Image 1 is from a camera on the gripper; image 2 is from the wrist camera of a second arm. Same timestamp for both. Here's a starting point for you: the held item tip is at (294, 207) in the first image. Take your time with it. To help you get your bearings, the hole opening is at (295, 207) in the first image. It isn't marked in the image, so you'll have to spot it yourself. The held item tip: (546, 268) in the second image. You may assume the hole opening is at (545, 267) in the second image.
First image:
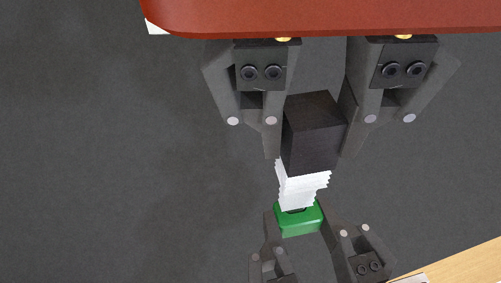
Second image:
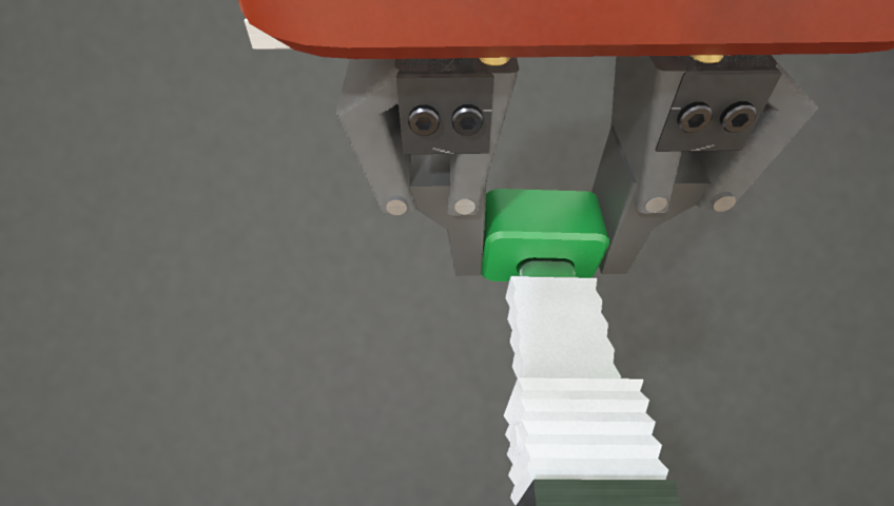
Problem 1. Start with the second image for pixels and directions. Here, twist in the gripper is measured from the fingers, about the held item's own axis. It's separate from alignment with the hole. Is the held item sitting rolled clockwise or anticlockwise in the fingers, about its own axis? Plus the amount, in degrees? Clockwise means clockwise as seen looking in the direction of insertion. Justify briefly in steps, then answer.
Across its tip, its midline runs from (521, 268) to (571, 269)
Square in the fingers, that would run from (523, 265) to (569, 272)
So it's rolled about 11° anticlockwise
Answer: 11° anticlockwise
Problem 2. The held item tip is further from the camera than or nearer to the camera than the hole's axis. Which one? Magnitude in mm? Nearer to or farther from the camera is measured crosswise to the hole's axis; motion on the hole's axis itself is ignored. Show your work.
The second image: tip at (546, 268), hole at (545, 267)
The first image: tip at (294, 207), hole at (295, 207)
Let g be the gap along the axis, d the offset away from the second image's camera, and s the offset to the right in the second image
s ≈ 0.3 mm
In the second image it looks 0.4 mm out along the axis: 0.81 g + 0.59 d = 0.4
In the first image it looks -0.6 mm across the axis (right is positive): -0.69 d - 0.73 s = -0.6
Solving: g = 0.1 mm, d = 0.6 mm
Answer: 0.6 mm further
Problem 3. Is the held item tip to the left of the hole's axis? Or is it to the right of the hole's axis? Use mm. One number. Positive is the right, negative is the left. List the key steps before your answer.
Tip at (546, 268), hole at (545, 267)
Gap along the axis ≈ 0.2 mm
Pushed straight in, it lands at (546, 268)
Its miss has a component of 1.3 px to the right
Scale that way ≈ 3.86 px/mm
Offset = 1.3 / 3.86 = 0.3 mm
Answer: 0.3
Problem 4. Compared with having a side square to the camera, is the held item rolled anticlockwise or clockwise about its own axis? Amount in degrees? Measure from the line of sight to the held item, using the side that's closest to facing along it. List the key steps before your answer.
Across its tip, its midline runs from (521, 268) to (571, 269)
Square to the camera, that would run from (521, 272) to (572, 264)
So it's rolled about 17° clockwise
Answer: 17° clockwise
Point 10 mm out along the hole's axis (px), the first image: (296, 200)
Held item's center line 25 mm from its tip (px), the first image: (298, 186)
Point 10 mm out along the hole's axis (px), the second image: (550, 299)
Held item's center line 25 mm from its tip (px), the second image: (561, 354)
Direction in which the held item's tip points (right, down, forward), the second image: [-0.01, -0.78, 0.63]
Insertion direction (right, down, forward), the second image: [0.00, -0.78, 0.62]
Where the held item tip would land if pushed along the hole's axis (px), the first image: (294, 207)
